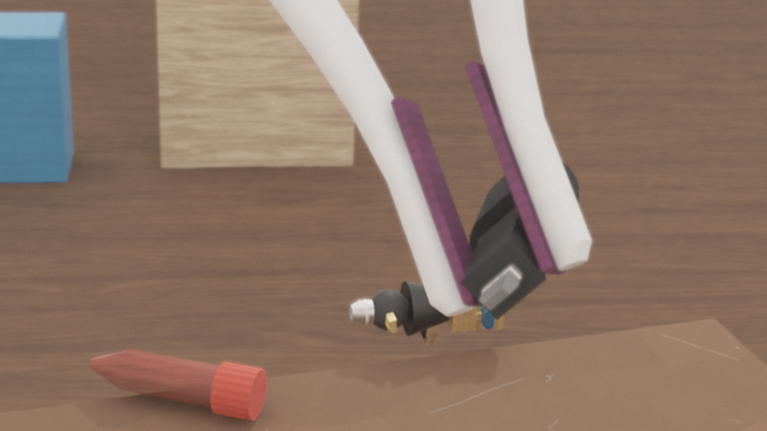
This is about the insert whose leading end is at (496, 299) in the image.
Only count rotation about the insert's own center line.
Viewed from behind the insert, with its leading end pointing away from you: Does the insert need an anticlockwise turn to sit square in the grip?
yes
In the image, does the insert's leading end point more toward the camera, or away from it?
toward
